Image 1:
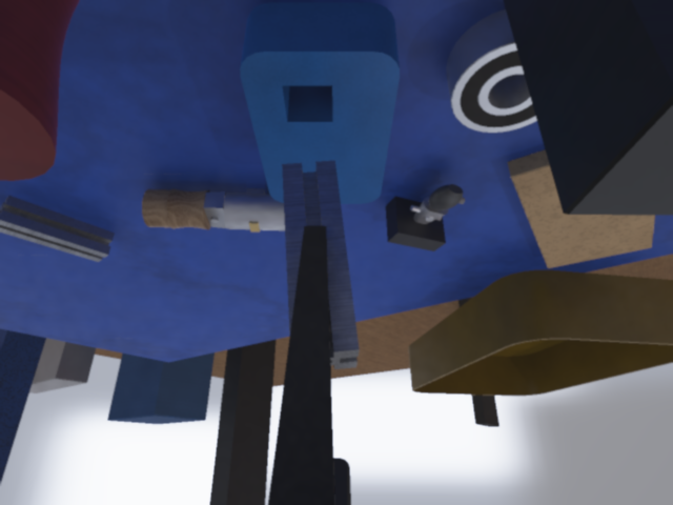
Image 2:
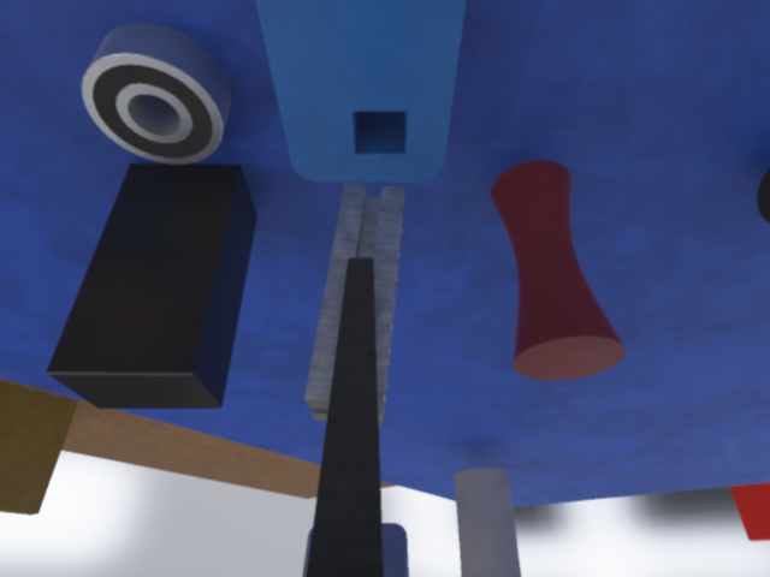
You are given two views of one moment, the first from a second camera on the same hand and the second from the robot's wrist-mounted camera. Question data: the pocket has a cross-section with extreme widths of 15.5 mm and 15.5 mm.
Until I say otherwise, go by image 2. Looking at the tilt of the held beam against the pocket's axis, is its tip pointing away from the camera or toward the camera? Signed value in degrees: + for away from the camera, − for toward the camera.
-3
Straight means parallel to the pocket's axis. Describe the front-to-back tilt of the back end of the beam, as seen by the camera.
Leaning away from the camera
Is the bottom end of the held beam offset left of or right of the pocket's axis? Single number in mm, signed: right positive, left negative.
-1.2
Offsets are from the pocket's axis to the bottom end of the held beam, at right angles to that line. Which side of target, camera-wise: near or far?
Near.
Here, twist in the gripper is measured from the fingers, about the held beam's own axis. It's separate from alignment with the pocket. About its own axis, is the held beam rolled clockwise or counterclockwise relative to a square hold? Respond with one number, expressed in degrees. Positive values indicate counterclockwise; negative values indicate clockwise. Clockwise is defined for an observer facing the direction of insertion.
0
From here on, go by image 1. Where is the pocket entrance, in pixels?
(308, 104)
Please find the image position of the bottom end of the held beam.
(310, 179)
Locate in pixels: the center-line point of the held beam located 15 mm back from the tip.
(313, 221)
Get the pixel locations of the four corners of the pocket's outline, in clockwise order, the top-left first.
(282, 85), (332, 85), (332, 121), (287, 122)
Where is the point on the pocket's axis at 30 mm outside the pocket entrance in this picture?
(305, 180)
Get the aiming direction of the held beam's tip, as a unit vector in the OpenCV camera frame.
[-0.10, -0.87, 0.49]
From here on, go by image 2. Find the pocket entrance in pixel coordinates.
(380, 133)
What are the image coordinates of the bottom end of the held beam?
(375, 205)
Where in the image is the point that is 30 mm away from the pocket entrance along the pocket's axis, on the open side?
(379, 210)
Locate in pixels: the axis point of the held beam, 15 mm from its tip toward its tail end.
(368, 252)
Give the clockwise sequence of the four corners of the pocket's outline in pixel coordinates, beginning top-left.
(352, 111), (407, 111), (405, 153), (355, 153)
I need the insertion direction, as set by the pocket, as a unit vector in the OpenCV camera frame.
[0.00, -0.84, 0.54]
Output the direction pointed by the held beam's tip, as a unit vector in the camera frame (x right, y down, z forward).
[0.10, -0.87, 0.49]
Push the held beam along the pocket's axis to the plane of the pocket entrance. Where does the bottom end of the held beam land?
(376, 130)
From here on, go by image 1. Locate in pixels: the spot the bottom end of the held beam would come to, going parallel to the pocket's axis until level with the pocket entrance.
(312, 107)
